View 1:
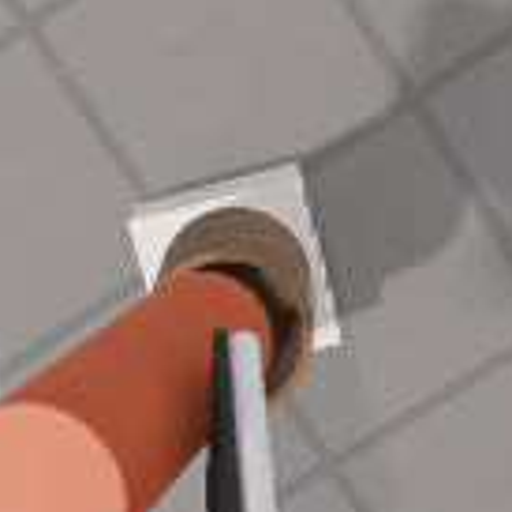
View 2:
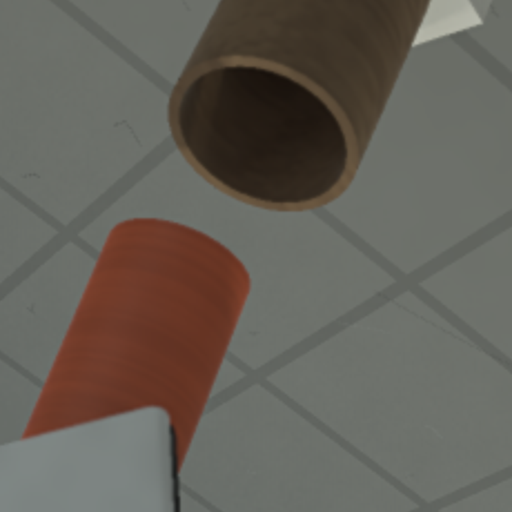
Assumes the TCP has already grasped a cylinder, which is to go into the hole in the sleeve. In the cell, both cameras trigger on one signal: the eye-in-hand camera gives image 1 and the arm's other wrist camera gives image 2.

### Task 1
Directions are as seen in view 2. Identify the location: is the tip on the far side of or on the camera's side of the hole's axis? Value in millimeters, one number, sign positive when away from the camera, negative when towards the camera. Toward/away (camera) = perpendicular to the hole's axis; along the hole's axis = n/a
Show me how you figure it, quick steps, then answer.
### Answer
View 2: tip at [178, 264], hole at [261, 137]
View 1: tip at [204, 339], hole at [227, 335]
Let g be the gap along the axis, d the offset away from view 2's camera, and s the offset to the right in view 2
s ≈ -2.0 mm
In view 2 it looks 15.5 mm out along the axis: 0.73 g + 0.69 d = 15.5
In view 1 it looks -2.6 mm across the axis (right is positive): -0.86 d - 0.51 s = -2.6
Solving: g = 17.3 mm, d = 4.2 mm
So: 4.2

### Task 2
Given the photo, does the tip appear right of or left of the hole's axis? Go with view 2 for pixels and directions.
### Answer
left

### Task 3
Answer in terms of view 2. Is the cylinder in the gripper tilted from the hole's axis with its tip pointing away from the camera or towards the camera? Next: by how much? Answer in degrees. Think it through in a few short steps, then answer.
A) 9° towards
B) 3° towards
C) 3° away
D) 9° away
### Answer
If it were straight, the cylinder would be seen about 52° from end-on
It's seen about 61° from end-on
Its rear end leans 61 - 52 = 9° away from the camera, so its tip points towards the camera
So: A

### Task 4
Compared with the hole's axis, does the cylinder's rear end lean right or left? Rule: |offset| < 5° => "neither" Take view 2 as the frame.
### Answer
neither
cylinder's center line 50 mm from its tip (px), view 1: [80, 453]
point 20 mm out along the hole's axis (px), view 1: [220, 380]
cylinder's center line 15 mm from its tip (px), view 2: [129, 384]
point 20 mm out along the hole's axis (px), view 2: [198, 268]
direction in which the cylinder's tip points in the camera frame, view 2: [0.34, -0.87, 0.36]
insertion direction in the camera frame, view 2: [0.36, -0.78, 0.51]
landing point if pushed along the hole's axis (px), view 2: [233, 152]
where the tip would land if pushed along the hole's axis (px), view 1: [211, 303]

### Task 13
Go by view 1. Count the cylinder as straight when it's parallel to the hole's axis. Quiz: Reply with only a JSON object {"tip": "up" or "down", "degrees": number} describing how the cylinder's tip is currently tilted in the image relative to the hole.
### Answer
{"tip": "down", "degrees": 3}
